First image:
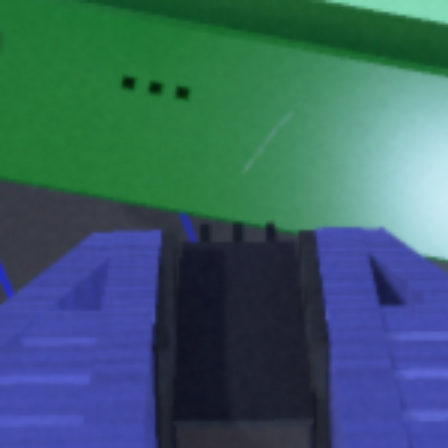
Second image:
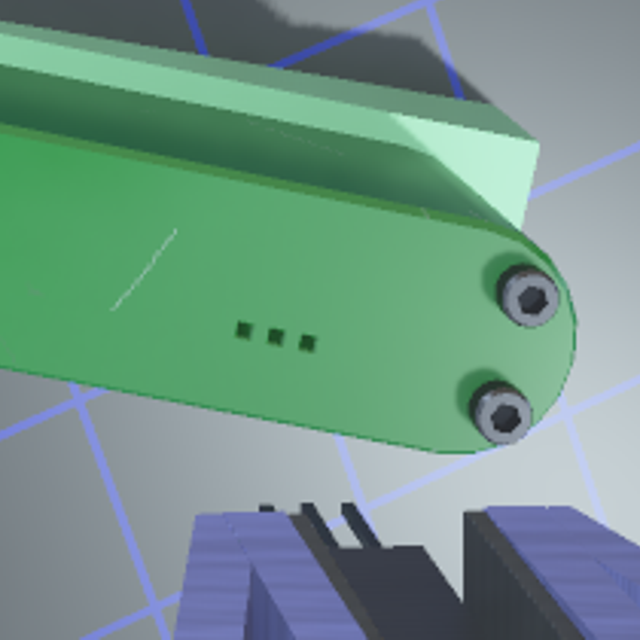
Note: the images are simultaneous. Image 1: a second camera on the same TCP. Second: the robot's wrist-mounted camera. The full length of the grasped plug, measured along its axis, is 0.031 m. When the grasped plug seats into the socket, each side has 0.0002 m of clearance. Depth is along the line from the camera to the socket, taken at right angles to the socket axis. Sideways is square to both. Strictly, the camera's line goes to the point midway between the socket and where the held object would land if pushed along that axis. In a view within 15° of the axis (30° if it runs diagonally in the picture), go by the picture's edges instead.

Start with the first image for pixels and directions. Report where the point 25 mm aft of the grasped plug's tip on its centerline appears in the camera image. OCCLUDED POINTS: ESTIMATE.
(242, 400)

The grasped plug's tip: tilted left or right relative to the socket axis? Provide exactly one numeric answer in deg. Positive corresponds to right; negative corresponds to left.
0

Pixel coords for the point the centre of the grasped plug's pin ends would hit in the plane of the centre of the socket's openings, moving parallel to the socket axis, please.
(235, 112)

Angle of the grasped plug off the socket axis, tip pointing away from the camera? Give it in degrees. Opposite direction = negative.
0

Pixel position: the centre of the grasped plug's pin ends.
(237, 227)

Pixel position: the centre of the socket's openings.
(155, 88)

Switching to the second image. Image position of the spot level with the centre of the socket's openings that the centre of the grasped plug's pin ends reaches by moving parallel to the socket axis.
(182, 307)

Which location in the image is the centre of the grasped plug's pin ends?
(306, 509)

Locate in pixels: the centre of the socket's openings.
(276, 337)

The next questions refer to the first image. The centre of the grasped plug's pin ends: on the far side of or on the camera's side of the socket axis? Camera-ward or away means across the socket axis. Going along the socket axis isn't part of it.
far side

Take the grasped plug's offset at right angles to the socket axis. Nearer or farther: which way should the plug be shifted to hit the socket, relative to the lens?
Nearer

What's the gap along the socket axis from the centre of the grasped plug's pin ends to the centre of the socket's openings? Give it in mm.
24.2 mm

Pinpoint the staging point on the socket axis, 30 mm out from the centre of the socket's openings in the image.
(140, 232)

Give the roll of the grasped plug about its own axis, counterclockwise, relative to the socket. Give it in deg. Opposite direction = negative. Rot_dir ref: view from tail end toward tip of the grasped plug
12

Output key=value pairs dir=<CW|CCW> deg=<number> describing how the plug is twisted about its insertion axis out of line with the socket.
dir=CCW deg=12

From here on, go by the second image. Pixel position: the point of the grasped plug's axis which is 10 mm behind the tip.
(377, 624)
